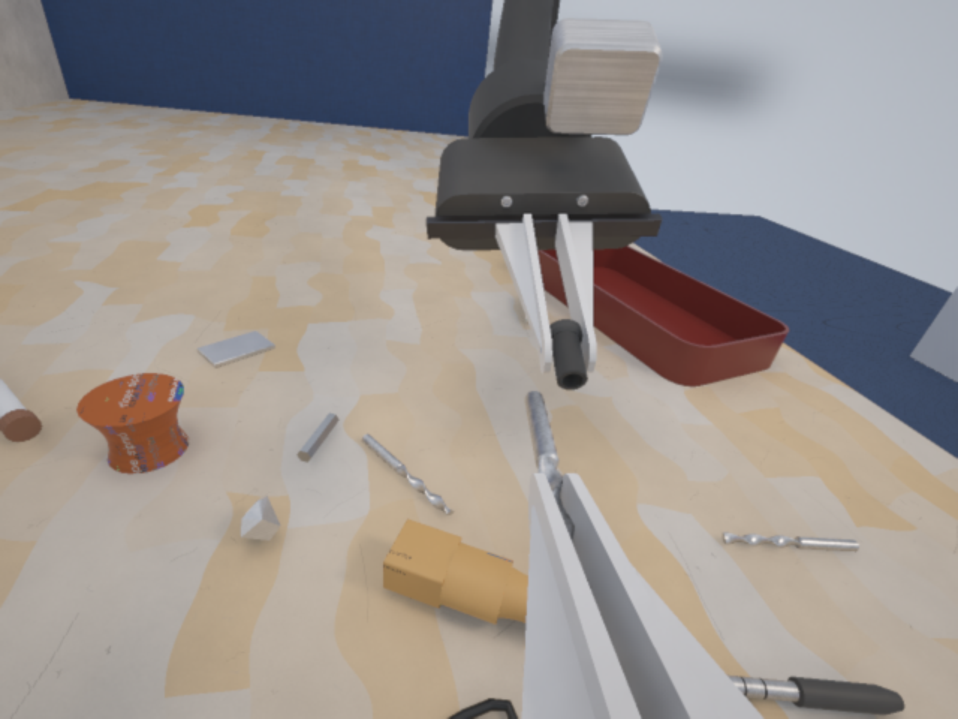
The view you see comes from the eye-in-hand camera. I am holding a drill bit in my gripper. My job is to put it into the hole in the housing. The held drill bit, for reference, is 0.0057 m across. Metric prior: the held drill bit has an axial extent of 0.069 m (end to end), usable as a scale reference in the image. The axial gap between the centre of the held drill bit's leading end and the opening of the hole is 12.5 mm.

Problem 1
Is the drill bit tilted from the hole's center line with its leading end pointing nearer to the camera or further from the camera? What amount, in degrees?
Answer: 21° further

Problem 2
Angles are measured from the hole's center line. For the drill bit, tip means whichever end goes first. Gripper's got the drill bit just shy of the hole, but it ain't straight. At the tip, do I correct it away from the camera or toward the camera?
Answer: Toward

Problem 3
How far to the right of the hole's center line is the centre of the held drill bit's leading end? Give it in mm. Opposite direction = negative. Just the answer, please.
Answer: -13

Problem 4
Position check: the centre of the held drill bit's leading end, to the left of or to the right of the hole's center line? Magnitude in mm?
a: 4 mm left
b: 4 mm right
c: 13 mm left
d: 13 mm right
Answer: c

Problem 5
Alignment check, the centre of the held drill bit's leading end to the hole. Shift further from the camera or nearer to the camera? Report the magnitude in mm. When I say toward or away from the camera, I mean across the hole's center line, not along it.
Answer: 10 mm further

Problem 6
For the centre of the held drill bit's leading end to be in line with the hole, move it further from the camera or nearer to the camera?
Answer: further

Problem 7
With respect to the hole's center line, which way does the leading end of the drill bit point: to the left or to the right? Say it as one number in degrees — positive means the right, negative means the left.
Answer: -4

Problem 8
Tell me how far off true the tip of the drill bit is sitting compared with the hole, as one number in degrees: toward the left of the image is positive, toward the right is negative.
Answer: 4°

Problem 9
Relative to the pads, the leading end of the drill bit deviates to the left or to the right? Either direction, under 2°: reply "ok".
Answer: ok
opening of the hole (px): (572, 381)
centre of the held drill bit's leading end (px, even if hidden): (533, 398)
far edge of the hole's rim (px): (573, 387)
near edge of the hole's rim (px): (571, 374)
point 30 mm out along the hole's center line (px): (587, 461)
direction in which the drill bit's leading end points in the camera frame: [0.00, -0.43, 0.90]
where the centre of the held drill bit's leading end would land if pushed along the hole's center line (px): (530, 367)
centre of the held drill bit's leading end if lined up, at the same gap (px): (578, 411)
